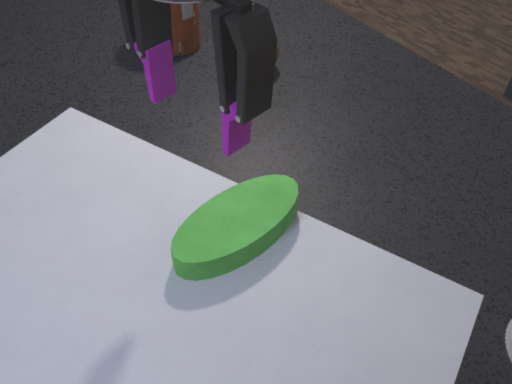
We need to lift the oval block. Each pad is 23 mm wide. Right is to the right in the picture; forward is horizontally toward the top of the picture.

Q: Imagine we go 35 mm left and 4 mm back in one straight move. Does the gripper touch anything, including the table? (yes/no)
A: no
